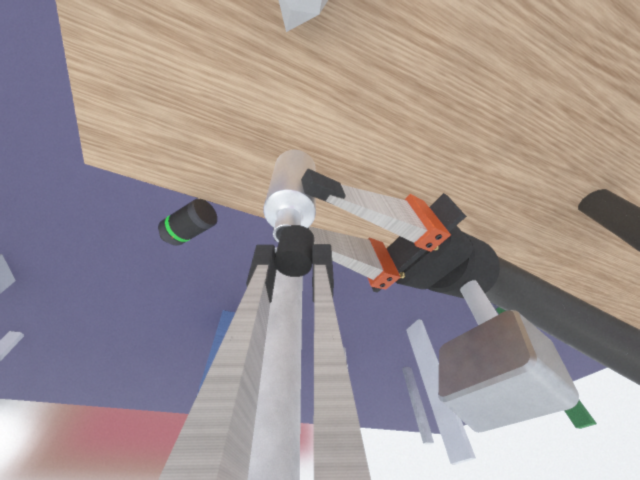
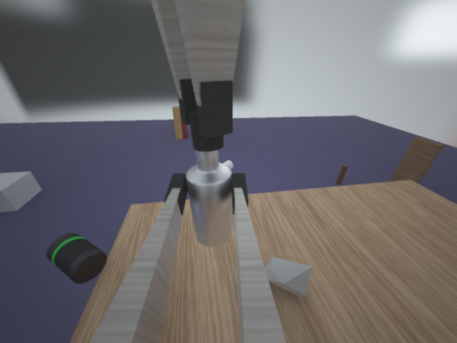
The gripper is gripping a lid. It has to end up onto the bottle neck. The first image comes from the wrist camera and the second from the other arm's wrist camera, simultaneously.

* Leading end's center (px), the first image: (297, 237)
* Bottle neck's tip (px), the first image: (286, 235)
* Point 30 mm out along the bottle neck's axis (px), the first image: (280, 282)
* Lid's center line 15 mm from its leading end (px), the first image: (293, 259)
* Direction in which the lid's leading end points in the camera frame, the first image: [0.04, -0.66, 0.75]
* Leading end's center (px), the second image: (208, 146)
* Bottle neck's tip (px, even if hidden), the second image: (206, 144)
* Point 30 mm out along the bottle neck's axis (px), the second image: (201, 87)
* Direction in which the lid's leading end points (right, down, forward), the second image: [0.04, 0.89, 0.46]
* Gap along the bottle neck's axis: 1 mm
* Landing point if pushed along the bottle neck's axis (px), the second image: (208, 147)
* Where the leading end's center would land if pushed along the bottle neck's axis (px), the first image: (297, 237)

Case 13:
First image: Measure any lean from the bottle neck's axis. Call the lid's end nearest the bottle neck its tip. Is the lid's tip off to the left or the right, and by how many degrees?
The right, 3°

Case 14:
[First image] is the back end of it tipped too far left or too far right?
left

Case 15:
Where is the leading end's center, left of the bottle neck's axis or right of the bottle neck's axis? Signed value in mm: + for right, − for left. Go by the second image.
1

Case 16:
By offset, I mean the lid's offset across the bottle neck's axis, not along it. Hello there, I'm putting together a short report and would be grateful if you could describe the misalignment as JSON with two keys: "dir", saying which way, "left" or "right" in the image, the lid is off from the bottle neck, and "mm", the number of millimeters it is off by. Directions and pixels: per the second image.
{"dir": "right", "mm": 1}
